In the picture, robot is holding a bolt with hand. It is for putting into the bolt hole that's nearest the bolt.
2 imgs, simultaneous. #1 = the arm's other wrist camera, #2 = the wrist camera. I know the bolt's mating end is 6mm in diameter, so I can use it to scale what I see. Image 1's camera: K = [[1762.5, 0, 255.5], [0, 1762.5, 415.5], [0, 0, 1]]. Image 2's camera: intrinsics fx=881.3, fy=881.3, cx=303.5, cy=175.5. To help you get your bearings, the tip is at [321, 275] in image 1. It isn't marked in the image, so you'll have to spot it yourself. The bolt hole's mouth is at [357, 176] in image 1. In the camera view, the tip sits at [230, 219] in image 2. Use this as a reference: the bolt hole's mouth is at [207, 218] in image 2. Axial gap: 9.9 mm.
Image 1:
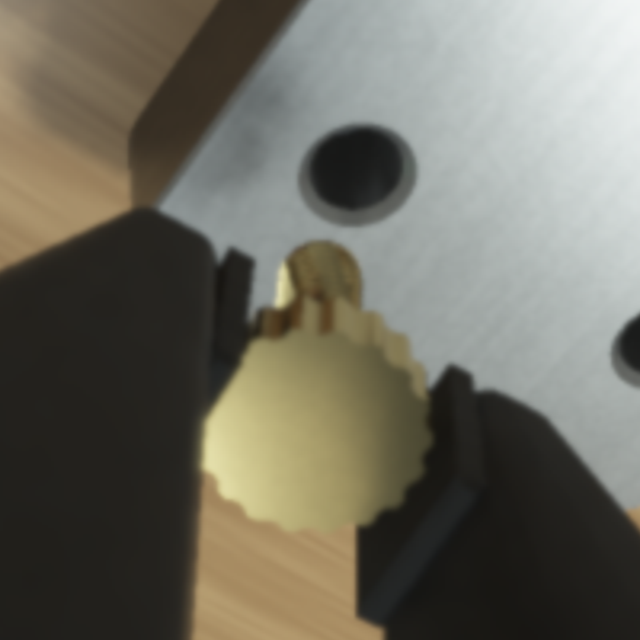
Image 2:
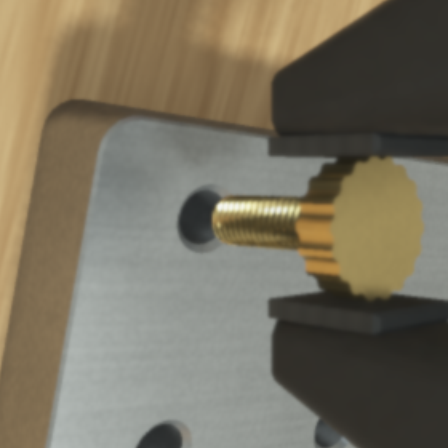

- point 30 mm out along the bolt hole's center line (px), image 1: [419, 426]
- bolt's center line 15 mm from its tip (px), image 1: [316, 374]
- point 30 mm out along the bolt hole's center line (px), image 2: [370, 286]
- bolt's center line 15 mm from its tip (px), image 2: [323, 225]
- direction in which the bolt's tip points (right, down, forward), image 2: [-0.71, 0.00, 0.71]
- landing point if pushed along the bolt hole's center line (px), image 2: [185, 201]
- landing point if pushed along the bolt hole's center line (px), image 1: [306, 202]

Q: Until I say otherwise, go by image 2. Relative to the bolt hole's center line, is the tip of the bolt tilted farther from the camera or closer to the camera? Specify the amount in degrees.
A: 0.2 degrees closer

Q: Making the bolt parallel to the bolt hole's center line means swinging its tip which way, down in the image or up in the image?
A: up

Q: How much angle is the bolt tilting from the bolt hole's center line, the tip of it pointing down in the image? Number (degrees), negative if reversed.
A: +12.0

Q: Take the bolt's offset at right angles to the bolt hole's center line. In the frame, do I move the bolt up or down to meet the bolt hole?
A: down

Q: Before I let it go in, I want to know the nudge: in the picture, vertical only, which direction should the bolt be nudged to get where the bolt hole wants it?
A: Down

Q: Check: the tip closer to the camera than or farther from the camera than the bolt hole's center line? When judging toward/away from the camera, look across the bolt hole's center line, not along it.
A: closer

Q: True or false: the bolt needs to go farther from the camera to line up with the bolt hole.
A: True
